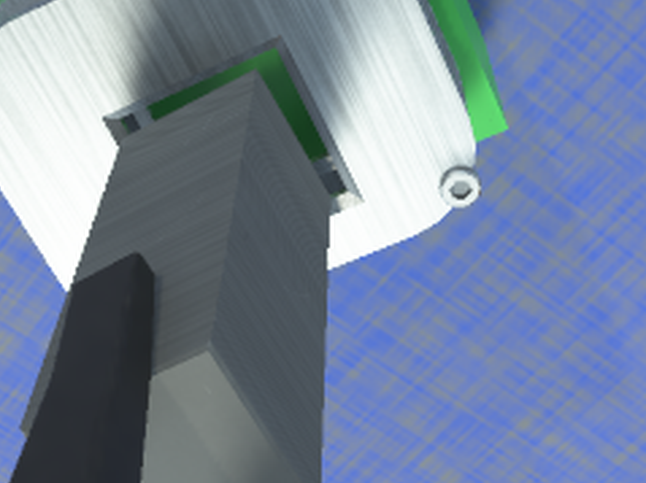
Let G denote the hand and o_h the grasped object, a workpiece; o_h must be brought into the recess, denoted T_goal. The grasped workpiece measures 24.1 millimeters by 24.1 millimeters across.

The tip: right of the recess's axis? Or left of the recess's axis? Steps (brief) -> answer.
Tip at (226, 166), recess at (234, 160)
Gap along the axis ≈ 1.9 mm
Pushed straight in, it lands at (227, 160)
Its miss has a component of 6.8 px left
Scale that way ≈ 6.32 px/mm
Offset = 6.8 / 6.32 = 1.1 mm
Answer: left

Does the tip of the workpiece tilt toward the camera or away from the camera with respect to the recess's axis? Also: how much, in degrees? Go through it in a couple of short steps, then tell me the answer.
If it were straight, the workpiece would be seen about 27° from end-on
It's seen about 24° from end-on
Its tail end leans 27 - 24 = 3° toward the camera, so its tip points away from the camera
Answer: away, 3°

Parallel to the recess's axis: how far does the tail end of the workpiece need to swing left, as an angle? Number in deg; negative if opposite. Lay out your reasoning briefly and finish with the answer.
Tip at (226, 166)
50 mm back along its center line: (197, 323)
If it were straight, that would be at (209, 340)
The difference has a component of 13.1 px left
At about 7.78 px/mm, that's 13.1 / 7.78 = 1.7 mm
Its tail end leans asin(1.7 / 50) = 2° that way, so its tip points right
Answer: -2
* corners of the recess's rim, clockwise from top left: (118, 123), (275, 51), (348, 196), (197, 259)
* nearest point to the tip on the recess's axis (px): (233, 165)
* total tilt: 3°
